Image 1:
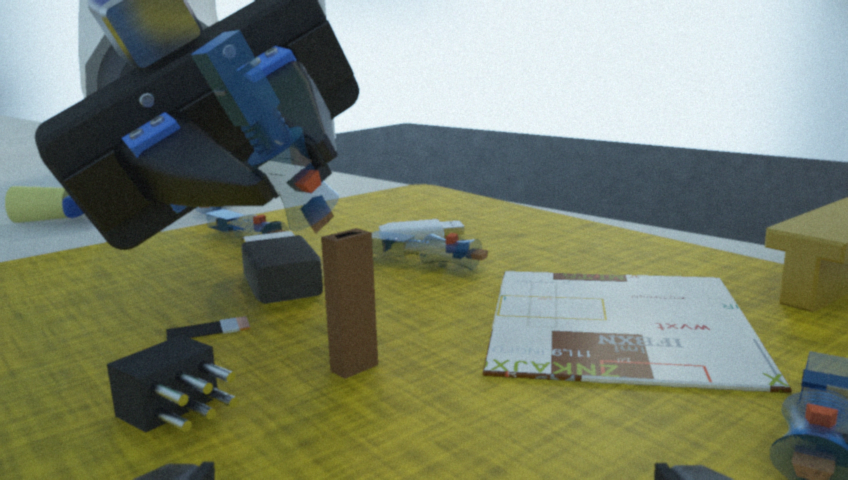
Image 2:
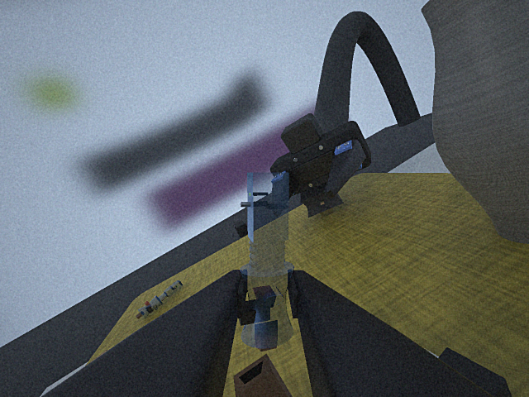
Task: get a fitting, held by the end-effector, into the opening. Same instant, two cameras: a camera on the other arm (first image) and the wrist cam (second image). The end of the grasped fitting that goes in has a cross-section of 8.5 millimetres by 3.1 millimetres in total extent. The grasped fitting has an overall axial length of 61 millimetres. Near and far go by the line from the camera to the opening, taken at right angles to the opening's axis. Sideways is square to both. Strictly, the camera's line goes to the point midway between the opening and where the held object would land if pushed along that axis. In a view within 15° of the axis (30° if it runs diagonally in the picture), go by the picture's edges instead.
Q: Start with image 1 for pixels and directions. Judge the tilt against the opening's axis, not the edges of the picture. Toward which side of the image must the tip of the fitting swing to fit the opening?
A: Left
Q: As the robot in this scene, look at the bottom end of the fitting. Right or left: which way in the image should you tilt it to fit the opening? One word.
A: left
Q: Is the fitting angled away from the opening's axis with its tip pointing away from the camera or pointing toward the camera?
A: Away
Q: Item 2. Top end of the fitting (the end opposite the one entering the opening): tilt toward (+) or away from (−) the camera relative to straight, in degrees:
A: 15.3°
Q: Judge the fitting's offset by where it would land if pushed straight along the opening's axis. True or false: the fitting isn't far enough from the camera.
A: True
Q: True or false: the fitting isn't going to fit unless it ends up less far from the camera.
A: False
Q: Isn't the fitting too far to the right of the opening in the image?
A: No
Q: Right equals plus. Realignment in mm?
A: 7.3 mm
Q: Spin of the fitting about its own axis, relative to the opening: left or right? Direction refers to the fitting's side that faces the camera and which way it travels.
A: Right
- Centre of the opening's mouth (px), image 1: (346, 234)
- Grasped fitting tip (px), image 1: (322, 224)
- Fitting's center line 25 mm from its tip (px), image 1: (282, 157)
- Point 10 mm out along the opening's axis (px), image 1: (344, 203)
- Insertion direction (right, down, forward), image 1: [0.03, 0.96, 0.28]
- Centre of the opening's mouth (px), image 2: (252, 373)
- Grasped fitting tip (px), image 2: (267, 346)
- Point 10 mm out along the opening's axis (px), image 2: (238, 351)
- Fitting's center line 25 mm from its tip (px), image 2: (267, 279)
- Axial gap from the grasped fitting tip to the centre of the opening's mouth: 5.0 mm
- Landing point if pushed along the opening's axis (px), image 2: (274, 357)
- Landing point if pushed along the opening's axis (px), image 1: (323, 240)
